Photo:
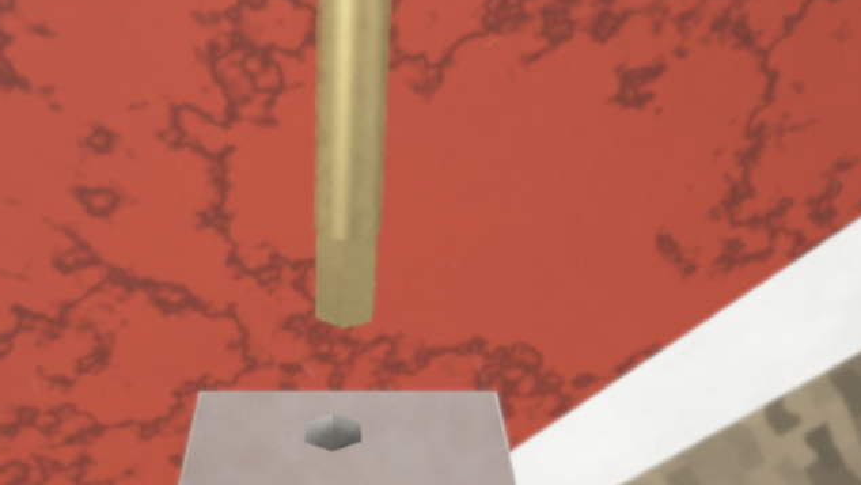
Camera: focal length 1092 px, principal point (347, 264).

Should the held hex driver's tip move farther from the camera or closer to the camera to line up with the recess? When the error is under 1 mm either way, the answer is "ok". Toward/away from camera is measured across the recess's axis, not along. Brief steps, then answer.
Tip at (345, 313), recess at (332, 432)
Gap along the axis ≈ 11.6 mm
Pushed straight in, it lands at (345, 410)
Its miss has a component of 22.1 px farther from the camera
Scale that way ≈ 5.51 px/mm
Offset = 22.1 / 5.51 = 4.0 mm
Answer: Closer
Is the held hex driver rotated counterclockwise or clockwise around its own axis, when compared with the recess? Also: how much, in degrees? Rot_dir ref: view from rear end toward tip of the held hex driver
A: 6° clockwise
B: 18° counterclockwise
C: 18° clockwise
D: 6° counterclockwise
A
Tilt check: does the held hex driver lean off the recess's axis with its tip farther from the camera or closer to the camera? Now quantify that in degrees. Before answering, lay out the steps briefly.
If it were straight, the held hex driver would be seen about 61° from end-on
It's seen about 59° from end-on
Its rear end leans 61 - 59 = 2° closer to the camera, so its tip points farther from the camera
Answer: 2° farther
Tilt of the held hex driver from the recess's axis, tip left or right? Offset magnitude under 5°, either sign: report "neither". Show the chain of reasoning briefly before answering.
Tip at (345, 313)
20 mm back along its center line: (350, 128)
If it were straight, that would be at (345, 124)
The difference has a component of 5.4 px right
At about 10.83 px/mm, that's 5.4 / 10.83 = 0.5 mm
Its rear end leans asin(0.5 / 20) = 1° that way, so its tip points left
Answer: neither
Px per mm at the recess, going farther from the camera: 5.7
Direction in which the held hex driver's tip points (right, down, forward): [-0.03, 0.88, 0.48]
